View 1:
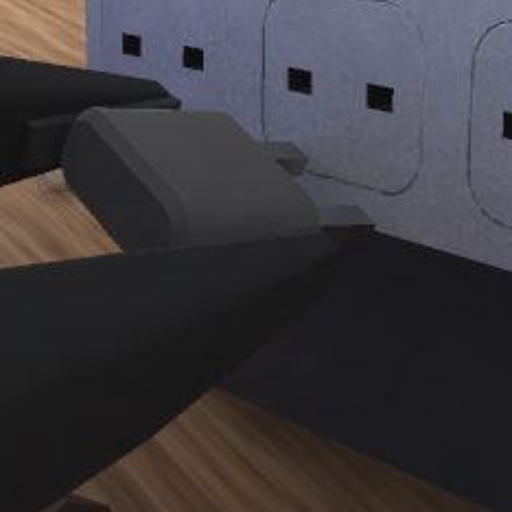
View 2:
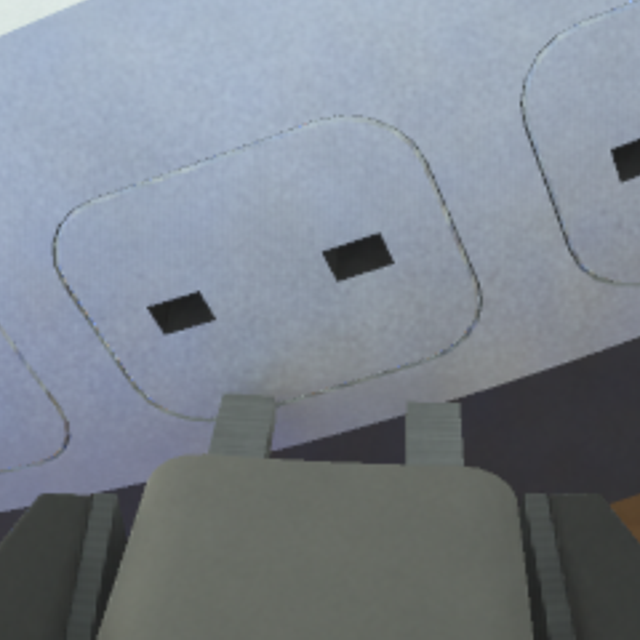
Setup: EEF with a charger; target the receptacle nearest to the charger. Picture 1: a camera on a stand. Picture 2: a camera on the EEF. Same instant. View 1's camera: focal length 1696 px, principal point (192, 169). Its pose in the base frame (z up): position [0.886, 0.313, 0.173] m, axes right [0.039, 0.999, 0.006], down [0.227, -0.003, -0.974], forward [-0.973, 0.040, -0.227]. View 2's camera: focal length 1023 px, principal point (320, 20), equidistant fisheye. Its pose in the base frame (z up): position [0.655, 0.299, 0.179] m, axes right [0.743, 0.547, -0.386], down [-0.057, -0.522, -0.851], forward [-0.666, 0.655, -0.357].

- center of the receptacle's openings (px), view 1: (338, 89)
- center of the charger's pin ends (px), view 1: (330, 190)
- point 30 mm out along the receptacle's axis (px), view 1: (214, 107)
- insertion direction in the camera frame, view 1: [0.79, -0.14, 0.60]
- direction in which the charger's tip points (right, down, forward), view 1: [0.79, -0.01, 0.61]
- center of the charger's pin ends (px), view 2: (340, 409)
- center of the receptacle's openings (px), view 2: (267, 287)
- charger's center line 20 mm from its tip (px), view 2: (329, 524)
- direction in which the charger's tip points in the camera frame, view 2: [0.07, -0.29, 0.96]
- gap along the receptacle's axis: 0.3 cm
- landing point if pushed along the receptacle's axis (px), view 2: (340, 395)
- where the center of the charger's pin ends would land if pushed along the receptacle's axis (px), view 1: (340, 188)
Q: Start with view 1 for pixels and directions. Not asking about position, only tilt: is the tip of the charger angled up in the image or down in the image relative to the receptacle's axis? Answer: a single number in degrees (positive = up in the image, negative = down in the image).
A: -7
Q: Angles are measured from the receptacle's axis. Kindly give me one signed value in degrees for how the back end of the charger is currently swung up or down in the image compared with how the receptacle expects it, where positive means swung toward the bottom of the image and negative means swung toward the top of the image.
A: -7°
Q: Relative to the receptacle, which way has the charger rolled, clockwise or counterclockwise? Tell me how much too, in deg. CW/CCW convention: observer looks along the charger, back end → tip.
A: 23° clockwise
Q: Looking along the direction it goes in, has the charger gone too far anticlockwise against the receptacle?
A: No
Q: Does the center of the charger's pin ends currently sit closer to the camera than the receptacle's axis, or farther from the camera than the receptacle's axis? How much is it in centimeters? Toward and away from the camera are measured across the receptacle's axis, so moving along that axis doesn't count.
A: 0.4 cm farther
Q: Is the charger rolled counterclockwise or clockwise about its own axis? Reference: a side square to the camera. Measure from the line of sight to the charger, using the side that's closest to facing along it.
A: clockwise
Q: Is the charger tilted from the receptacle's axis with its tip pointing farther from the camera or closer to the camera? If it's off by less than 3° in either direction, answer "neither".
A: neither
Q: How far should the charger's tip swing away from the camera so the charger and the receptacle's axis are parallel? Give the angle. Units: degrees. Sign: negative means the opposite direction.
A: -1
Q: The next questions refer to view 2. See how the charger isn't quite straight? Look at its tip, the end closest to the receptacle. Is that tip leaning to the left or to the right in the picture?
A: Right
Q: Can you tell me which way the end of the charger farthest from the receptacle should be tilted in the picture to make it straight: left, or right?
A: Right
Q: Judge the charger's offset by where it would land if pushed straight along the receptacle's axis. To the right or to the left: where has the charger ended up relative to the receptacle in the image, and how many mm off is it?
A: To the right, 9 mm
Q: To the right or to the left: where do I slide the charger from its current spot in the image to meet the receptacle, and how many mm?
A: To the left, 9 mm
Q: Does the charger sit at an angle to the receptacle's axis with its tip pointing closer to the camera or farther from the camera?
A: farther
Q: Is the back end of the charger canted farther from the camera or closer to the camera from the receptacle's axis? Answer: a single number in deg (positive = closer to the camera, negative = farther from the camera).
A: 6
